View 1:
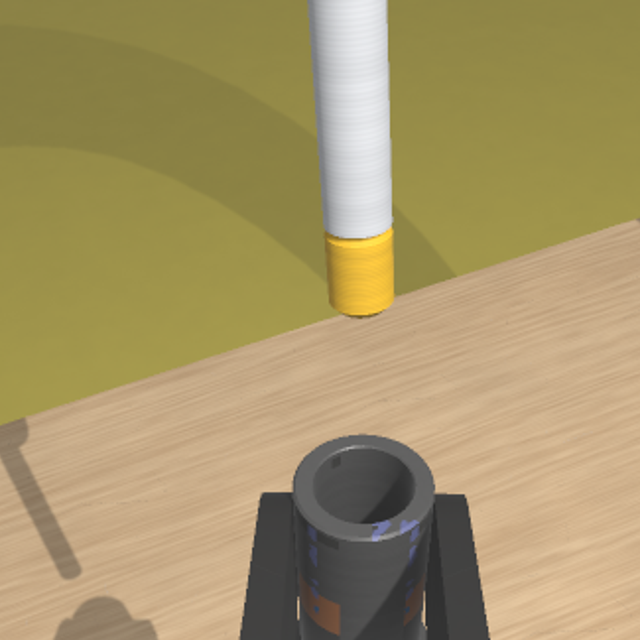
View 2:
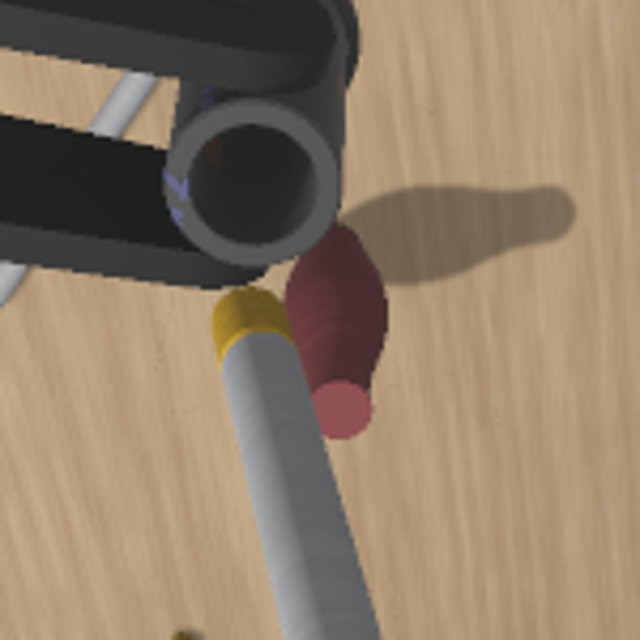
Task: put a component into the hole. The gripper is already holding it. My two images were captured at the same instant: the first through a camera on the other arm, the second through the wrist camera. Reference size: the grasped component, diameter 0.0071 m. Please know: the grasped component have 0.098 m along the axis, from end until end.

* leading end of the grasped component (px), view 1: x=361, y=306
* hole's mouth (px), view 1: x=363, y=483
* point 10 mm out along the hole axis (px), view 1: x=364, y=429
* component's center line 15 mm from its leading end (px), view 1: x=355, y=174
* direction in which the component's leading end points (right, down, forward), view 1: [0.06, 0.78, 0.63]
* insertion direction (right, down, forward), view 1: [0.01, 0.67, 0.74]
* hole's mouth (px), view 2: x=253, y=186
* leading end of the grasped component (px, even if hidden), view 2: x=247, y=316
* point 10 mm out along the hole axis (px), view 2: x=249, y=230
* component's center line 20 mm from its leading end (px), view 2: x=276, y=425
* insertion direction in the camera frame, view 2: [0.02, -0.62, 0.78]
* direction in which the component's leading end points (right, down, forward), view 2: [-0.15, -0.61, 0.78]
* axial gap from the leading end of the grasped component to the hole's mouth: 28.7 mm
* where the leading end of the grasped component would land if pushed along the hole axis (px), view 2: x=259, y=182
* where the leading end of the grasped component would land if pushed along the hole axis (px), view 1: x=359, y=480

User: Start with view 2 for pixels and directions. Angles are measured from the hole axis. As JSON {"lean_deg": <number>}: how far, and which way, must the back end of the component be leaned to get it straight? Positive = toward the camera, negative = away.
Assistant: {"lean_deg": -2}

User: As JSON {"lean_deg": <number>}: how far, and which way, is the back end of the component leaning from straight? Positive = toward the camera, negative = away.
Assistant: {"lean_deg": 2}

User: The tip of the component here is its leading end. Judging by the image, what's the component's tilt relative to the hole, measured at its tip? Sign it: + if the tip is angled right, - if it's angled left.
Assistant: -9°

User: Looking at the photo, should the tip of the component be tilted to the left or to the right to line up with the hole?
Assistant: To the right.
